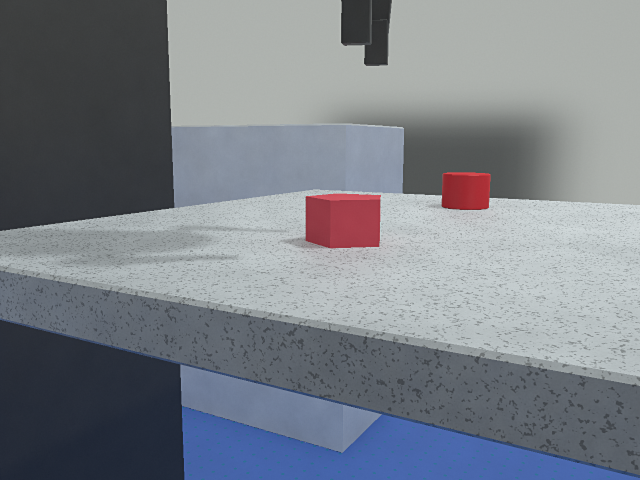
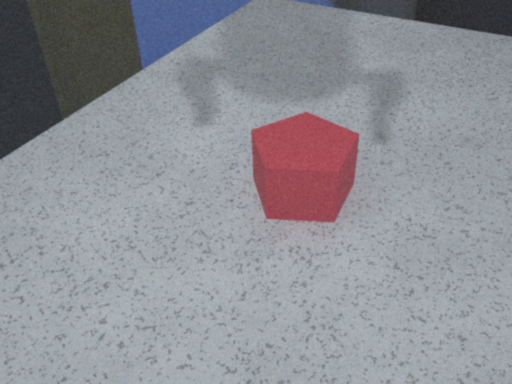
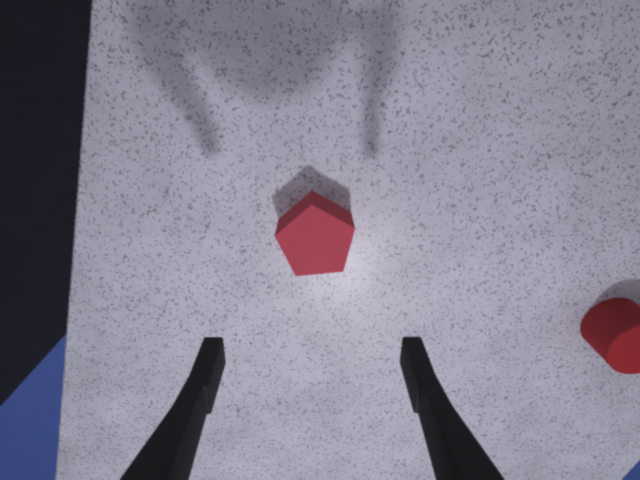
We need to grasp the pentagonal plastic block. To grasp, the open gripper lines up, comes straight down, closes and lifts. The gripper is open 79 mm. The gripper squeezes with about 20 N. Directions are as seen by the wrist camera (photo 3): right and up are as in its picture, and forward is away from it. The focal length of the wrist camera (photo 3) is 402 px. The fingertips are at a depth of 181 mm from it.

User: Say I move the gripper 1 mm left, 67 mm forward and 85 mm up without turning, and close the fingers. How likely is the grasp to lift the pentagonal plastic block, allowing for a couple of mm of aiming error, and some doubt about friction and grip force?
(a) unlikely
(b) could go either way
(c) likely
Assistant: a

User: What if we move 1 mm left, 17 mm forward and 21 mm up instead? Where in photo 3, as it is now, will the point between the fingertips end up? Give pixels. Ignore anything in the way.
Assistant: (312, 297)

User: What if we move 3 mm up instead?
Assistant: (313, 344)

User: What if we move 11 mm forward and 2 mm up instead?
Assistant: (313, 340)

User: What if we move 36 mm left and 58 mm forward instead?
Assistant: (253, 323)

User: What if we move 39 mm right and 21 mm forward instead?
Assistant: (391, 338)

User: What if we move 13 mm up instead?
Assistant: (313, 322)

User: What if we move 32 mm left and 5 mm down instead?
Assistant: (242, 360)

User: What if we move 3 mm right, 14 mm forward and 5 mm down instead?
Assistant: (319, 353)
